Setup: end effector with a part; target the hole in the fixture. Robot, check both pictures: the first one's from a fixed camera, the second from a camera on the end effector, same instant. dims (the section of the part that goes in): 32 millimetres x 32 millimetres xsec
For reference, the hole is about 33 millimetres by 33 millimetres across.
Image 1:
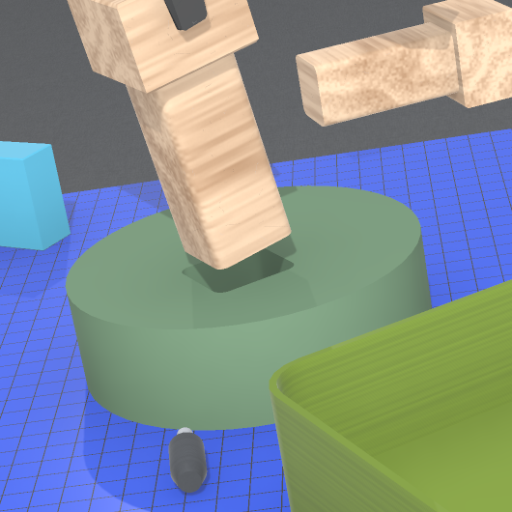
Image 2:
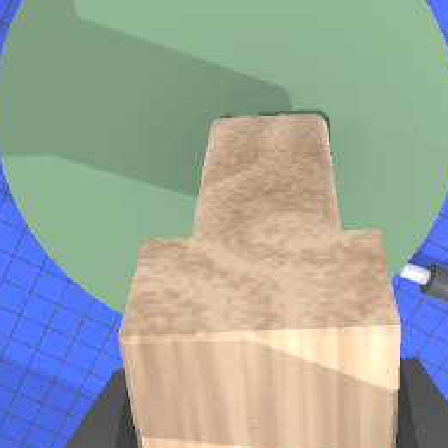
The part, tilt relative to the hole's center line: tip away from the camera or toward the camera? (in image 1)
away

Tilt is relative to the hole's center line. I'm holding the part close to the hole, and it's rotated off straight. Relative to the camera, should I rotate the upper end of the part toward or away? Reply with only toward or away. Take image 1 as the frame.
away

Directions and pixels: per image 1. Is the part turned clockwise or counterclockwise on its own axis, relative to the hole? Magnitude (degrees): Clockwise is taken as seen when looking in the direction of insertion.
0°

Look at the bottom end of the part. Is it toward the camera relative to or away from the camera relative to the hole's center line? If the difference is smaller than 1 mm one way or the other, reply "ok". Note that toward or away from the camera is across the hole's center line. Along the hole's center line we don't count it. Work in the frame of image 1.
away

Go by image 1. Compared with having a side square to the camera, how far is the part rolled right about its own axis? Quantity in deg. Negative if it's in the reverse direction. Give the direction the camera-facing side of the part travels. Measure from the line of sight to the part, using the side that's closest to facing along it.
21

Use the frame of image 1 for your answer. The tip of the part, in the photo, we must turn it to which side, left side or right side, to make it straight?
left

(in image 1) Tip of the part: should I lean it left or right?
Left.
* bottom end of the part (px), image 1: (237, 240)
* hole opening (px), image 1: (237, 268)
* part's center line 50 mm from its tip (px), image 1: (195, 117)
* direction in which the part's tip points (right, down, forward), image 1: [0.29, 0.85, 0.43]
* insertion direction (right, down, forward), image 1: [0.16, 0.91, 0.38]
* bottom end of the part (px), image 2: (270, 169)
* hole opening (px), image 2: (275, 166)
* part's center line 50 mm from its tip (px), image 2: (269, 264)
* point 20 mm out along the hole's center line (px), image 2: (274, 188)
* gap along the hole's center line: 0.010 m
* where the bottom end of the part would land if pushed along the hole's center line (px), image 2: (271, 159)
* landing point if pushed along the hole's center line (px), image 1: (241, 265)

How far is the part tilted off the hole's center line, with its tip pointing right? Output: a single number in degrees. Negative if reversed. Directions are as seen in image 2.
-1
